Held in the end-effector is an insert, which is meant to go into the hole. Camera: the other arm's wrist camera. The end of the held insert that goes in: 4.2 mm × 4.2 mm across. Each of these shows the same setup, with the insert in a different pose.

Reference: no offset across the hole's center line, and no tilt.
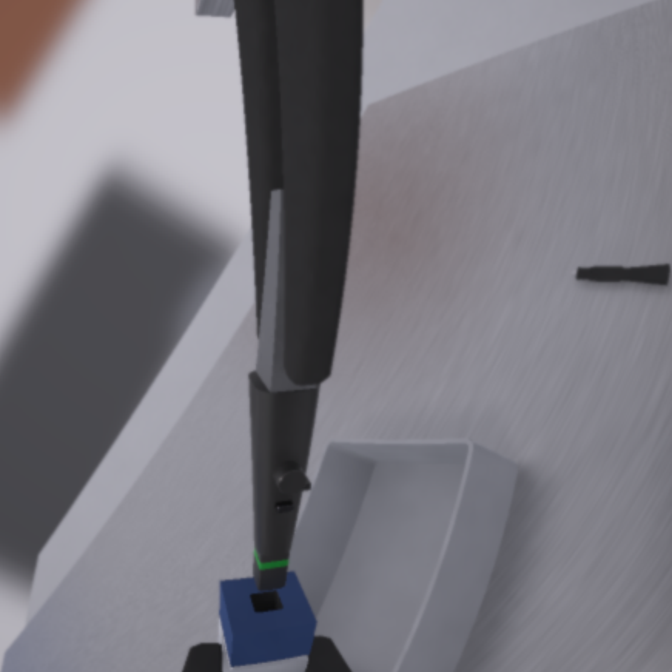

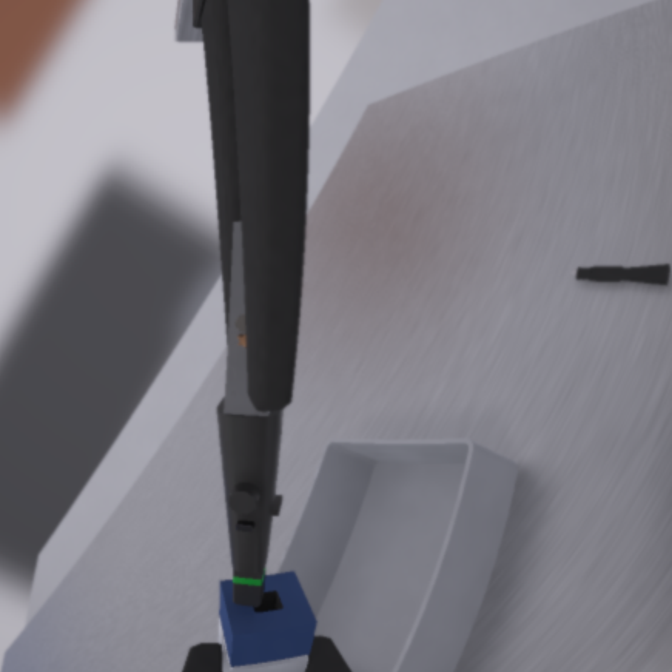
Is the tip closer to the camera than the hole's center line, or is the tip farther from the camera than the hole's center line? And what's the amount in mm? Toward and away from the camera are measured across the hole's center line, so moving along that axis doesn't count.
0.6 mm closer

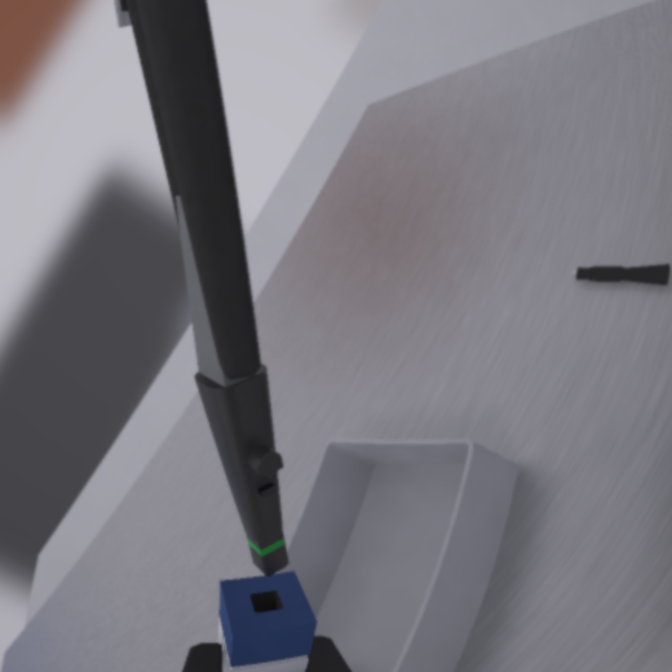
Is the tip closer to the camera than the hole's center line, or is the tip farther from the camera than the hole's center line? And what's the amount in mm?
2.9 mm farther

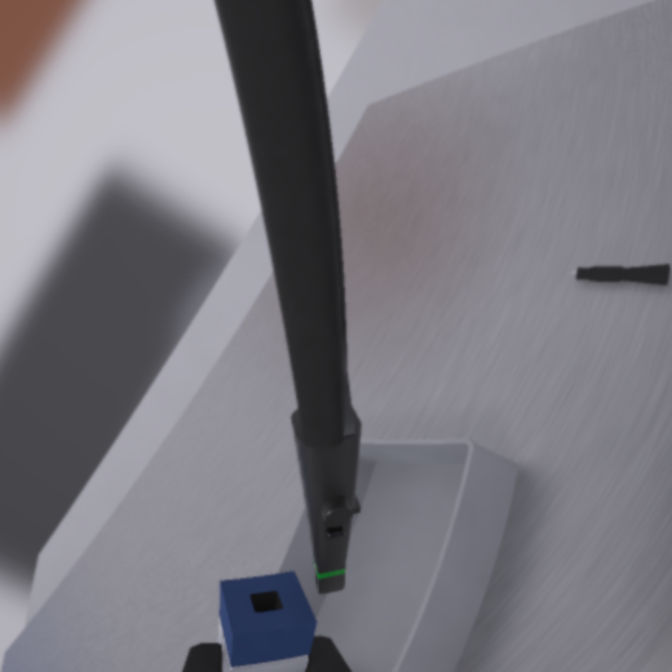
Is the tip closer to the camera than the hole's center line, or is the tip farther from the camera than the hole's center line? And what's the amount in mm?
4.5 mm farther
